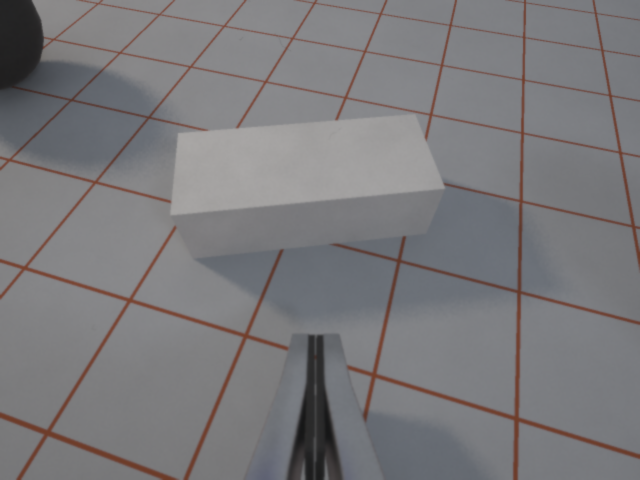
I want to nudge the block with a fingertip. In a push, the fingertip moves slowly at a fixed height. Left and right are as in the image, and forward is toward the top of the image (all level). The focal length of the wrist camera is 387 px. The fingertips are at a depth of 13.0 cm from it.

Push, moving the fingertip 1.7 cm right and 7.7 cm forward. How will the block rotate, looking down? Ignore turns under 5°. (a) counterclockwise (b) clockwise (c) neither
a

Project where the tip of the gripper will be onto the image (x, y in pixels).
(355, 187)

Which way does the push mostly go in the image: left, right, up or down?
up

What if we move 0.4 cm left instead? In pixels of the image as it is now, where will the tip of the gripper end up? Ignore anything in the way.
(304, 361)

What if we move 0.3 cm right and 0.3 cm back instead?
(324, 371)

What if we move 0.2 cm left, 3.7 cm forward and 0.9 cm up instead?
(310, 254)
